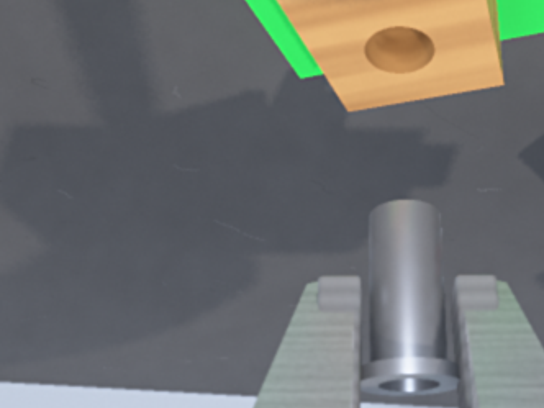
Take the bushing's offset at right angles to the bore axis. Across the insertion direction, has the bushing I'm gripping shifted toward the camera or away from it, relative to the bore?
It has shifted away from the camera.
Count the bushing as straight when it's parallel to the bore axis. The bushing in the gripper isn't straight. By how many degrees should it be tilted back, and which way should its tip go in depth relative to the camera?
3°, tip toward the camera
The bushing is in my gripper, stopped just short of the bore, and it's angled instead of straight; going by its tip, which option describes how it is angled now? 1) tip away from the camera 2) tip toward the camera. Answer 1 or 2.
1
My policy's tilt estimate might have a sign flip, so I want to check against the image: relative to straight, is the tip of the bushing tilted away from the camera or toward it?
The tip is tilted away from the camera.
